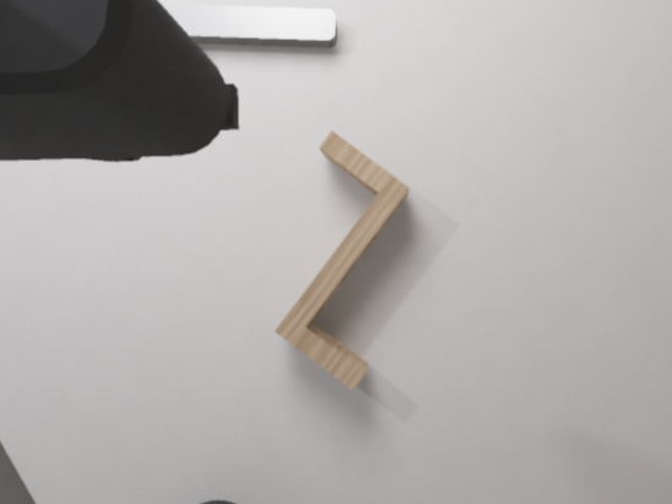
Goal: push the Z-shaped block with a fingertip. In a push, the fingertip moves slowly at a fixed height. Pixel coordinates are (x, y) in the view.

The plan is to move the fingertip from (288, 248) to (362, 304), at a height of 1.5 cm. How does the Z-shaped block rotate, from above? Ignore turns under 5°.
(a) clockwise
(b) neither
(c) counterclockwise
c
